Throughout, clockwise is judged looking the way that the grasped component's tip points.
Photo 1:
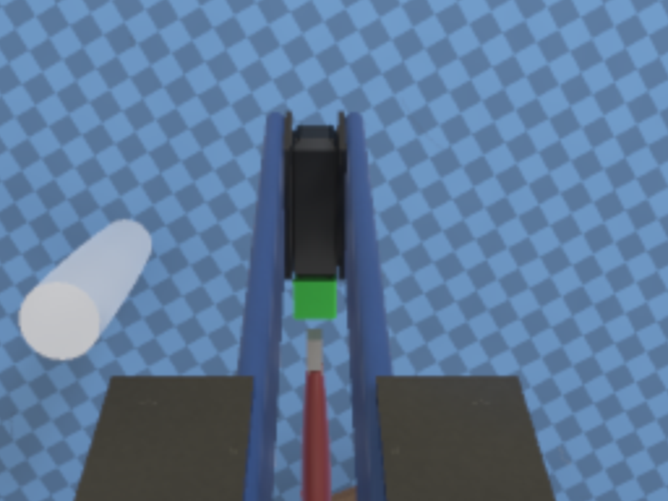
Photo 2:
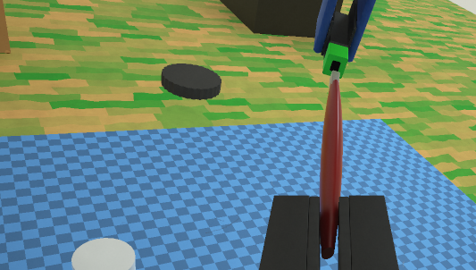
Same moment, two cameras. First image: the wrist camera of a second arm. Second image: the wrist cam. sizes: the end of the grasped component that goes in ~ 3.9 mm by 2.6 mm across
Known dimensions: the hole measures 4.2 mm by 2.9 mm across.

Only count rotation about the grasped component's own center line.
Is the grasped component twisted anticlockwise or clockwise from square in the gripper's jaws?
clockwise
